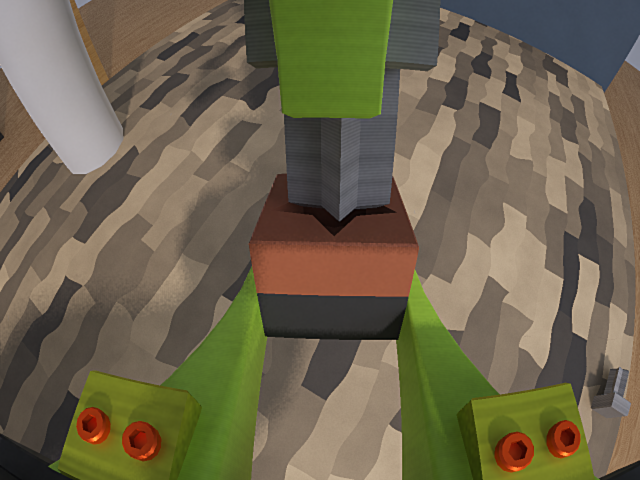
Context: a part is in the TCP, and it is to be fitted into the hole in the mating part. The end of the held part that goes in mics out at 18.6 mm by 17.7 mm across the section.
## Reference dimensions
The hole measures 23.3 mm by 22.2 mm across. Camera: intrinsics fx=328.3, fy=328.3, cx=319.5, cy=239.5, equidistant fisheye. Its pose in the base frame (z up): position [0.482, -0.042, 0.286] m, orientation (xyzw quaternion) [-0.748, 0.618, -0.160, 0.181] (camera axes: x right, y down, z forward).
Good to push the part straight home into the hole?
Yes. It's lined up and straight, so slide it straight in.
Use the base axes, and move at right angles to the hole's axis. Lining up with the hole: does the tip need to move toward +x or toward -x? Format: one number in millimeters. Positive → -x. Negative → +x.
0.1
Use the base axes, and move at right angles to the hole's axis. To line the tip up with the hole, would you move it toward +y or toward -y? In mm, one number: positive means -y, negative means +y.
-0.8
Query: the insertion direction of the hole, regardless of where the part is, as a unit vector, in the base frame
[-0.46, -0.11, -0.88]
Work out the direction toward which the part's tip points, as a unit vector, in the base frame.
[-0.46, -0.11, -0.88]
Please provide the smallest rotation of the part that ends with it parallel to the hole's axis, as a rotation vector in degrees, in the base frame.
[0, 0, 0]
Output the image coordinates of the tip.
(338, 201)
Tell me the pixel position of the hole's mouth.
(334, 201)
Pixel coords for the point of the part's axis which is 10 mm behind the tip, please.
(339, 151)
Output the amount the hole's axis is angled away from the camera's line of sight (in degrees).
63
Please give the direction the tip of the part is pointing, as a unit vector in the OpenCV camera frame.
[0.01, 0.83, 0.56]
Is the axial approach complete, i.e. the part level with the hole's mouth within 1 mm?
yes
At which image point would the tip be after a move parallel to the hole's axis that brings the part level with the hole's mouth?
(338, 201)
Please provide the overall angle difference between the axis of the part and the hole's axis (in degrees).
0
